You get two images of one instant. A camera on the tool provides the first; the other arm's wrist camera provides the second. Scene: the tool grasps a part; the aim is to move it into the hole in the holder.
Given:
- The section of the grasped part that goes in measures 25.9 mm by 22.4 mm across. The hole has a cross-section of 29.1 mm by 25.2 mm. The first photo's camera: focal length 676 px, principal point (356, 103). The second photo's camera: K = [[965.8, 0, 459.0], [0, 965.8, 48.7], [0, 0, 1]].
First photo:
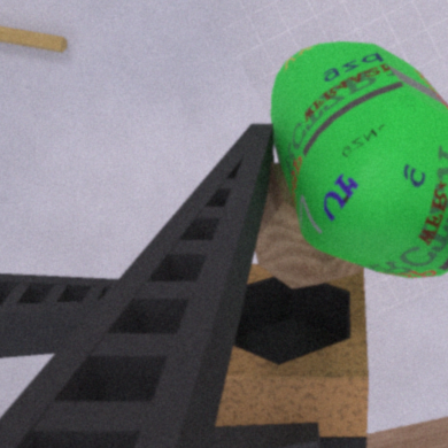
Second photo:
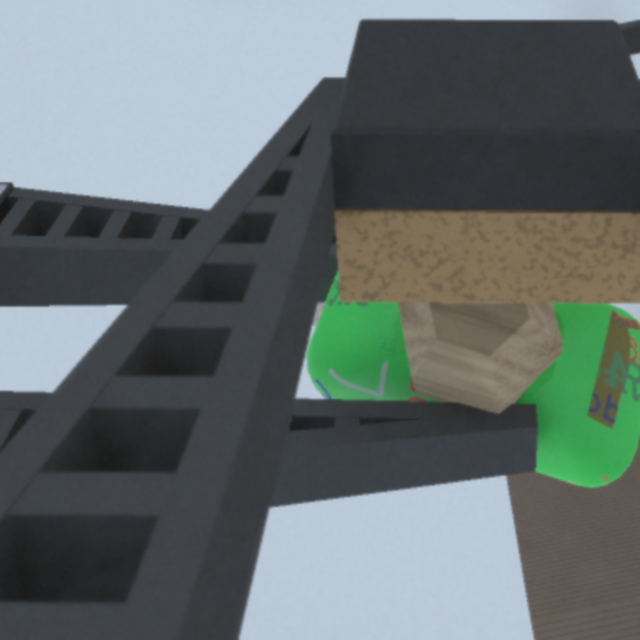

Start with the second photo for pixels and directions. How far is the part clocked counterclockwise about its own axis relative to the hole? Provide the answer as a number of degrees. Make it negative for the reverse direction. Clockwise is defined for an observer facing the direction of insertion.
18

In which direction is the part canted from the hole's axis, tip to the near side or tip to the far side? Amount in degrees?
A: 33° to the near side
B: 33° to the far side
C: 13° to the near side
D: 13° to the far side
A

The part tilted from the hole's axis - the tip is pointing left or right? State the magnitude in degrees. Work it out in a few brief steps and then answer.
Tip at (477, 302)
30 mm back along its center line: (479, 360)
If it were straight, that would be at (475, 458)
The difference has a component of 2.8 px right
At about 6.21 px/mm, that's 2.8 / 6.21 = 0.5 mm
Its back end leans asin(0.5 / 30) = 1° that way, so its tip points left
Answer: 1° left
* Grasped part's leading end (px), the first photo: (284, 261)
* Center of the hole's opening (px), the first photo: (285, 313)
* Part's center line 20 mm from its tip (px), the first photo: (341, 182)
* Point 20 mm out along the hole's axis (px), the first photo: (284, 225)
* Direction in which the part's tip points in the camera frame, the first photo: [-0.56, 0.80, 0.24]
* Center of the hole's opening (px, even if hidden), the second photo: (488, 226)
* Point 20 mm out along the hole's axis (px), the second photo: (486, 342)
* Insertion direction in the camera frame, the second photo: [0.00, -0.91, -0.41]
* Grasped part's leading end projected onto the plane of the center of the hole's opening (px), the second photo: (478, 226)
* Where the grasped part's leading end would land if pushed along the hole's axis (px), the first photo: (285, 317)
